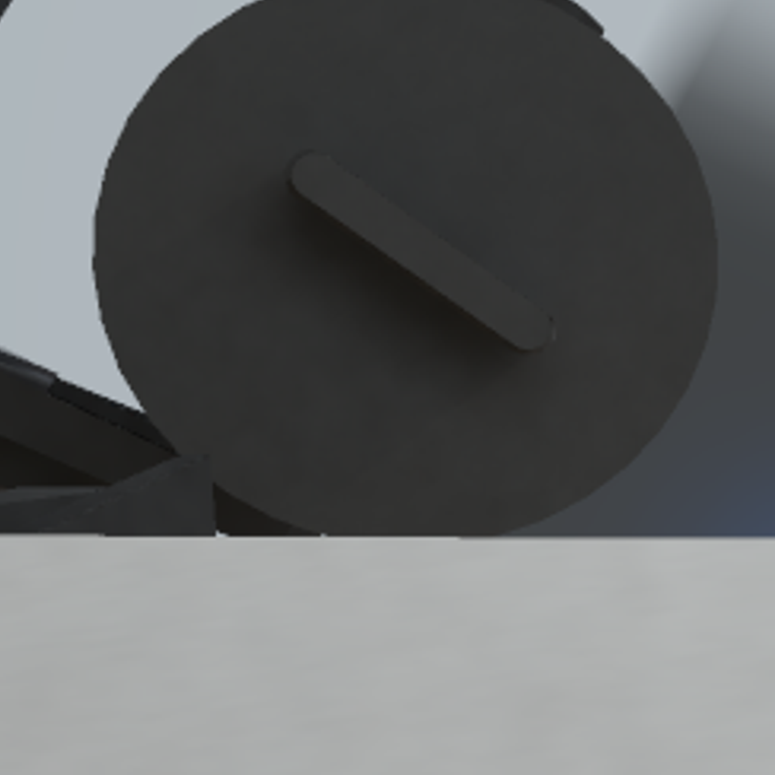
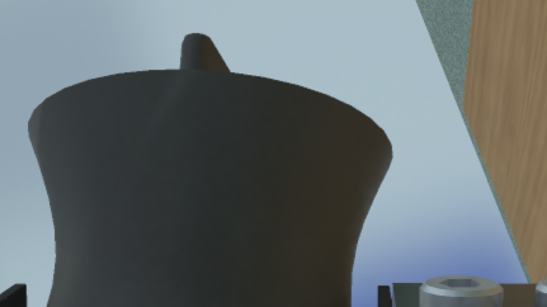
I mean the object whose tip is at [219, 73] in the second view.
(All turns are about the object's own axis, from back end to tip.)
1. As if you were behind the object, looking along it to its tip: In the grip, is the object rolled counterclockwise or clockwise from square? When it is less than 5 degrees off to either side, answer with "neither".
counterclockwise
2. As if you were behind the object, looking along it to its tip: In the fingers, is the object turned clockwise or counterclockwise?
counterclockwise
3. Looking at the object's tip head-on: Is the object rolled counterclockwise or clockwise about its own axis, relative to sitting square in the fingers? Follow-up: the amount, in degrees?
clockwise, 9 degrees
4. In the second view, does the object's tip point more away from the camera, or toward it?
away
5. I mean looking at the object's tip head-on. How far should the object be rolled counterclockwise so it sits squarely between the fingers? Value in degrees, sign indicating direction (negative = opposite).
9
